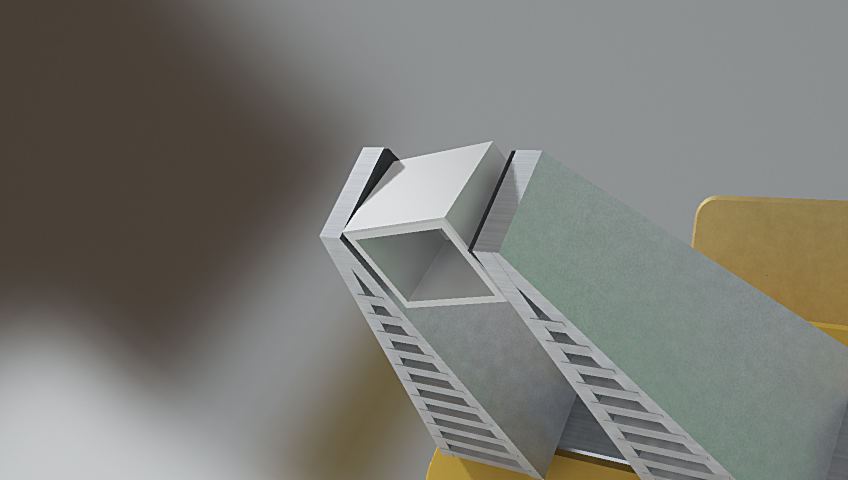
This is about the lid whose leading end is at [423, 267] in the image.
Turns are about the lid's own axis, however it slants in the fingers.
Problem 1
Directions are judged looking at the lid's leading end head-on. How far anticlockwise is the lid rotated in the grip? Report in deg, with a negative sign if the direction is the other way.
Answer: 10
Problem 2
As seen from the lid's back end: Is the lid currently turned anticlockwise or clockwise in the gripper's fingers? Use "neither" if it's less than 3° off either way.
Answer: Clockwise
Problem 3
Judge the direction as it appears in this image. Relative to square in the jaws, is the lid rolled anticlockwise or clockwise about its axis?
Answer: Anticlockwise
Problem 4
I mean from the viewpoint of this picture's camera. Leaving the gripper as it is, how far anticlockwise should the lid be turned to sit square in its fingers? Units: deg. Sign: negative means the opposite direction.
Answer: -10
